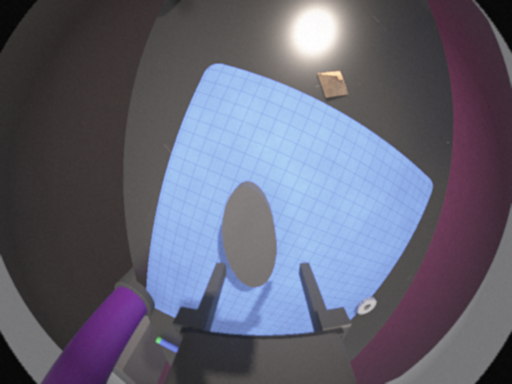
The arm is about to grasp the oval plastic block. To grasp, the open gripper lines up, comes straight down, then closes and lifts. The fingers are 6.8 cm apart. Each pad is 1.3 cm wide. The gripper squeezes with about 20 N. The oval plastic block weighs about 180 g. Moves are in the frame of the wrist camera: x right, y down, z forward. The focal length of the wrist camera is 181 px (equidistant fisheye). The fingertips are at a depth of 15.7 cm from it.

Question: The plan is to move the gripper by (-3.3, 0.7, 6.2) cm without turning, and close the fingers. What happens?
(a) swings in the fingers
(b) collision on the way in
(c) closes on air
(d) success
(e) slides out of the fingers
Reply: b

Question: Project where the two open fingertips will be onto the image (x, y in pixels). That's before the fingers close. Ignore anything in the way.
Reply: (208, 252) and (261, 254)

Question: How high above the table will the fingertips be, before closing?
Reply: 1.0 cm

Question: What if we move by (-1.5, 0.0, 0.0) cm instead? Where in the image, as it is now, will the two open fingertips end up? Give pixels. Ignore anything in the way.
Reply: (210, 266) and (283, 268)

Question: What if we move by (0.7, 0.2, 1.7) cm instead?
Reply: (236, 262) and (301, 262)
